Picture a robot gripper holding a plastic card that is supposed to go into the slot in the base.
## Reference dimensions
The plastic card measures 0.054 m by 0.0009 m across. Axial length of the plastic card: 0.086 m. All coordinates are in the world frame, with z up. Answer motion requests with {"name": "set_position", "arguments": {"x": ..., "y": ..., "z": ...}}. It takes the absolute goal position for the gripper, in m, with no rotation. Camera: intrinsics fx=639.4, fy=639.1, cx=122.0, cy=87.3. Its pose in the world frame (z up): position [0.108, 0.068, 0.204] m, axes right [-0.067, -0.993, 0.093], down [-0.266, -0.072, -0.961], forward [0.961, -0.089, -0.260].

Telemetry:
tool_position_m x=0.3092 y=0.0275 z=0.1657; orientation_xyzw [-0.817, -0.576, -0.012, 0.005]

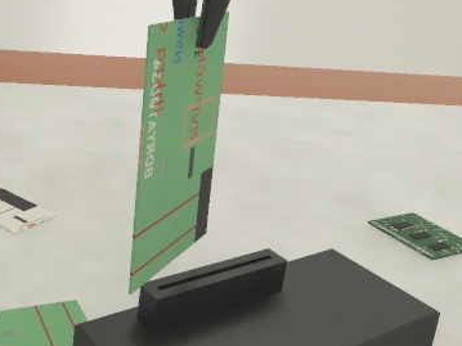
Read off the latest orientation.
[-0.817, -0.576, -0.012, 0.005]

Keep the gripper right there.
{"name": "set_position", "arguments": {"x": 0.3092, "y": 0.0275, "z": 0.1657}}
